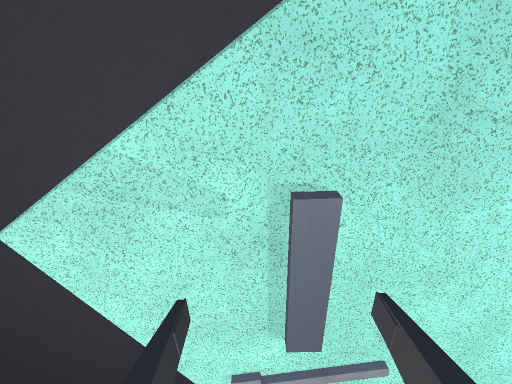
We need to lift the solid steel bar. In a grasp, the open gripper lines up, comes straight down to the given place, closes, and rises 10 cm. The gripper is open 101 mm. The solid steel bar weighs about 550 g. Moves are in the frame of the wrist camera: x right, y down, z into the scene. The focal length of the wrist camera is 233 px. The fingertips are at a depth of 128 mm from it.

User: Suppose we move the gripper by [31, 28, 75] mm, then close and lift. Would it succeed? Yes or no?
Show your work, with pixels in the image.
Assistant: Open fingertips: [249, 298] and [365, 294]
Their height above the table: 6 mm
Way in: clear.
The fingers overlap it by 7 mm from their tips.
Width at the pads: 33 mm
Once gripped, the pads press on it head-on.
Weight: about 550 g
Center of mass: [308, 282], 16 mm horizontally from the middle of where it's gripped
The pads can hold that.
Answer: Yes

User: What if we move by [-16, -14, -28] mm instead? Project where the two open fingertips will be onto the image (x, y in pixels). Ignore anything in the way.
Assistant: [131, 309] and [367, 302]

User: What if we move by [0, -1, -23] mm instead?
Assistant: [173, 332] and [399, 325]

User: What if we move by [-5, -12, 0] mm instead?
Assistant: [179, 287] and [363, 281]
